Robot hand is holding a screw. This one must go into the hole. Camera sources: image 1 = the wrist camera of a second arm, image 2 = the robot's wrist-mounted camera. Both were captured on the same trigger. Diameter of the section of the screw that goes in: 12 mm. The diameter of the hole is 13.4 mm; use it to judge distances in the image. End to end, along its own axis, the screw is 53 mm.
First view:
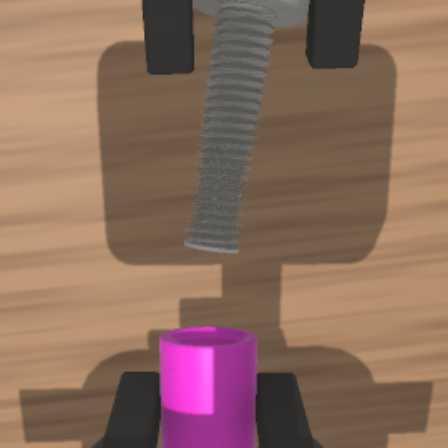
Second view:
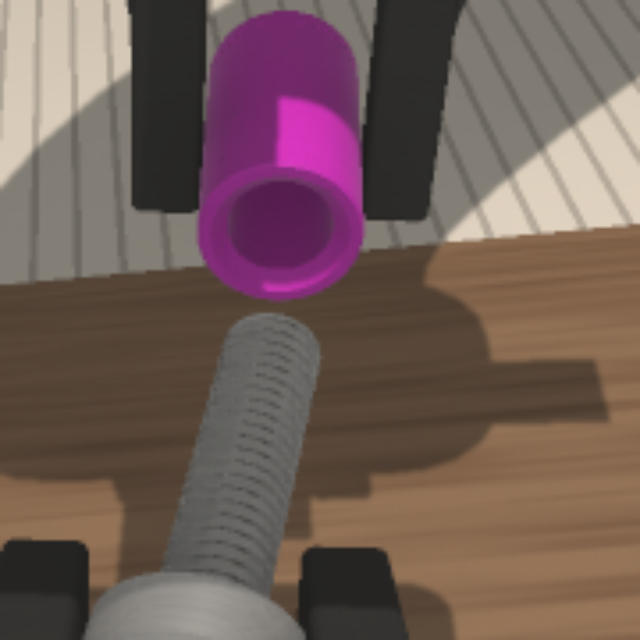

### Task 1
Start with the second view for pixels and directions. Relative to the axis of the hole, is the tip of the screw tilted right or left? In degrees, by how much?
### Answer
Right, 9 degrees
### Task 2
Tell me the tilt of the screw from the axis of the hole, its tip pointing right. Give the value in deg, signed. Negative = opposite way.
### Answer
9
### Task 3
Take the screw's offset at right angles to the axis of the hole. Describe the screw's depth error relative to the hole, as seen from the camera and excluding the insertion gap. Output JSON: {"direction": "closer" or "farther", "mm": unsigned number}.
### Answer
{"direction": "farther", "mm": 3}
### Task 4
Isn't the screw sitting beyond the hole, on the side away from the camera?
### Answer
Yes
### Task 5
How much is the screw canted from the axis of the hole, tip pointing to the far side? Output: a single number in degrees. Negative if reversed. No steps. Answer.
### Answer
0
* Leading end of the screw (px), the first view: (210, 249)
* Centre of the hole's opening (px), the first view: (208, 335)
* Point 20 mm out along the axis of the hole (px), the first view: (208, 239)
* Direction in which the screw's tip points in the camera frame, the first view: [-0.15, 0.94, 0.30]
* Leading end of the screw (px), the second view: (272, 349)
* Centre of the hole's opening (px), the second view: (280, 236)
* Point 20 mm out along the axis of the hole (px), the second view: (277, 342)
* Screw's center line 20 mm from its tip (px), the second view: (243, 469)
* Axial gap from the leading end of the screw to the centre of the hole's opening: 18 mm
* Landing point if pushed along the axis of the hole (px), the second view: (274, 255)
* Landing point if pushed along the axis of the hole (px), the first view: (210, 332)
